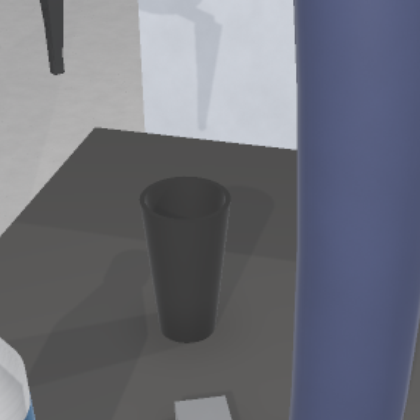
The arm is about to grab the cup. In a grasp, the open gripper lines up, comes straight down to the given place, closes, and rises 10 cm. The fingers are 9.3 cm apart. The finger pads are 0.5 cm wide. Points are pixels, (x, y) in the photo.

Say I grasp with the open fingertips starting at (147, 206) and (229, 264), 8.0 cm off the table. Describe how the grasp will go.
It's held firmly, and lifts cleanly.
